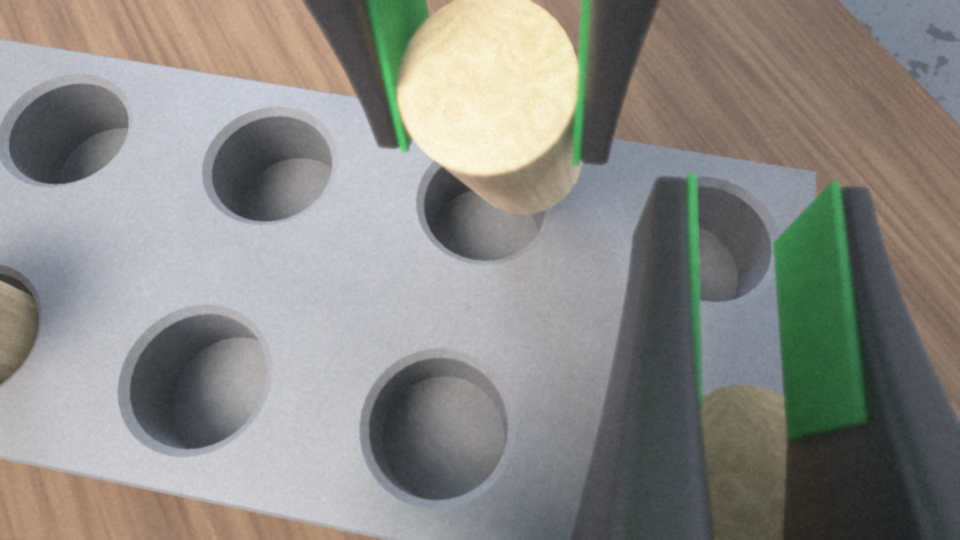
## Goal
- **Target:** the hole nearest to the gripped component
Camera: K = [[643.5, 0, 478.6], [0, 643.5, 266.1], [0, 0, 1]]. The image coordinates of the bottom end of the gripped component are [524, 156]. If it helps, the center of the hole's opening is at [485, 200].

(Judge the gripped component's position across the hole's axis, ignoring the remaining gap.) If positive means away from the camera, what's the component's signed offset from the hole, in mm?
+4.6 mm
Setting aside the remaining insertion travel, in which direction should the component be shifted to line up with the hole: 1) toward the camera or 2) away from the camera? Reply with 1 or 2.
1
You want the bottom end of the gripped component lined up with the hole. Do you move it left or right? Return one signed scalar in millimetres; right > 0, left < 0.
-7.2
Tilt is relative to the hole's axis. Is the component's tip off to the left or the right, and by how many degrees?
The right, 8°
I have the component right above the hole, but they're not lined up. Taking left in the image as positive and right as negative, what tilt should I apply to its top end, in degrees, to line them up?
-8°
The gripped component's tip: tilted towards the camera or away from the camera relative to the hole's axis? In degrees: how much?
away, 20°
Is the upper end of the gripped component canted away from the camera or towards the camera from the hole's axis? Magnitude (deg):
towards, 20°
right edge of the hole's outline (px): [546, 204]
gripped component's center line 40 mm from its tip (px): [493, 98]
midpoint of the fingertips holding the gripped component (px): [499, 116]
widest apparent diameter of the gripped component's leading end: 117 px
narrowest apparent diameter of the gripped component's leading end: 112 px
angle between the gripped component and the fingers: 36°
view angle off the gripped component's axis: 12°
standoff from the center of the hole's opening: 10.6 mm
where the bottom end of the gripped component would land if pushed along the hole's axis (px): [520, 183]
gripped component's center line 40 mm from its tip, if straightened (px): [543, 3]
